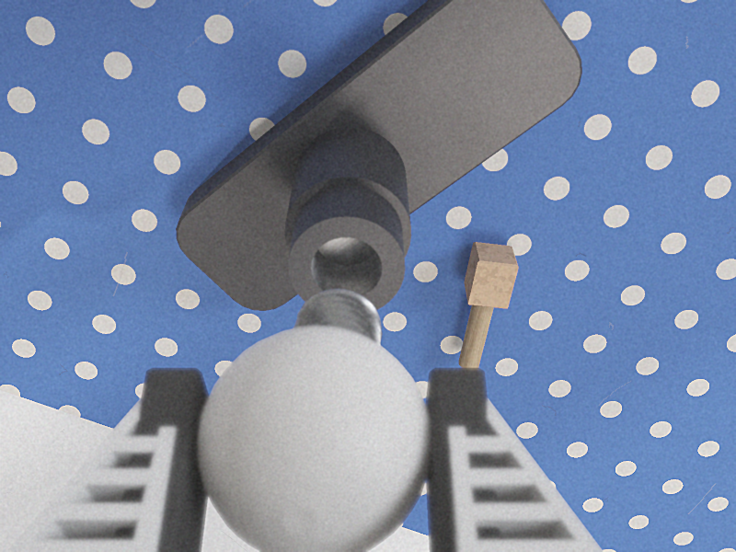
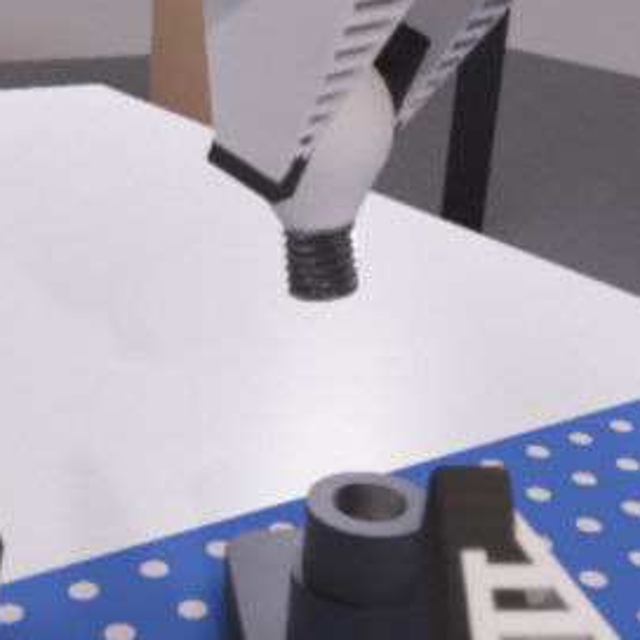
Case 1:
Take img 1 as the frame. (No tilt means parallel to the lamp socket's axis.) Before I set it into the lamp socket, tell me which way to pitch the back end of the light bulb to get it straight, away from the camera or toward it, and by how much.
Away from the camera by 7°

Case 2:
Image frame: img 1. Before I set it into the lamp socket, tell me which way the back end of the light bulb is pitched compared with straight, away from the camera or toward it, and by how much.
Toward the camera by 7°

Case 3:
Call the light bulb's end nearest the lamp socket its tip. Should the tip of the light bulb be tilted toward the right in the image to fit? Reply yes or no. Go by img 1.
no

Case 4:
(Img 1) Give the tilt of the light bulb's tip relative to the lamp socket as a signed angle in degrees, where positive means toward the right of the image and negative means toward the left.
+4°

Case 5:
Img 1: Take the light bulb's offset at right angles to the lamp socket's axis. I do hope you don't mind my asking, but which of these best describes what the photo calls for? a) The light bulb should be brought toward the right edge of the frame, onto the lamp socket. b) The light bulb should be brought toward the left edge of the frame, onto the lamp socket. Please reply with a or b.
a

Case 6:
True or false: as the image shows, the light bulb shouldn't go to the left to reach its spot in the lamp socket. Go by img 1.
True

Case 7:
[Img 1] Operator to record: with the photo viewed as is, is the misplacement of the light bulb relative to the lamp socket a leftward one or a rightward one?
Leftward

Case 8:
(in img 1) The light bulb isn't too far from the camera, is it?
No, it isn't.
